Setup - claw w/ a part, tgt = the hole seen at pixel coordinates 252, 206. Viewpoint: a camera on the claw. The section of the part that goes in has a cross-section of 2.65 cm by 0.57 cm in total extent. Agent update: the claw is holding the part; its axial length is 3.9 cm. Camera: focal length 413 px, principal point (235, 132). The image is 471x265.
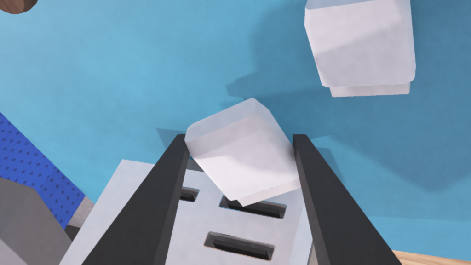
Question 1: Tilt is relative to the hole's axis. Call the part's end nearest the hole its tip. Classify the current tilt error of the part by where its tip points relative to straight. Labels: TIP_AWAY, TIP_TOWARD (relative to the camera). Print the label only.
TIP_TOWARD
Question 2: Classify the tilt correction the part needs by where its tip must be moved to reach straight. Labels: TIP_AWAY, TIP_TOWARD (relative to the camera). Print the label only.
TIP_AWAY
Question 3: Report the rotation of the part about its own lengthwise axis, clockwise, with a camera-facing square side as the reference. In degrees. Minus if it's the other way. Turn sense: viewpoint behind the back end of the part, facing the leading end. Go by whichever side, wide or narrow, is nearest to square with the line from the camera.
26.8
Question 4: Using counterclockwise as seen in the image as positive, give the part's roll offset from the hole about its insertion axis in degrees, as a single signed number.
18.1
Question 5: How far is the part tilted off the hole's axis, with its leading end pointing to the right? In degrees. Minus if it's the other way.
16.1
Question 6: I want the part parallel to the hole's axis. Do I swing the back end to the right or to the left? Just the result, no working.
Right
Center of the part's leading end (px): (273, 191)
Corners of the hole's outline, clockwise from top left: (223, 194), (286, 205), (282, 218), (218, 206)
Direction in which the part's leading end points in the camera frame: [0.51, 0.68, 0.52]
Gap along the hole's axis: 8 mm
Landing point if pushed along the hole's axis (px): (276, 203)
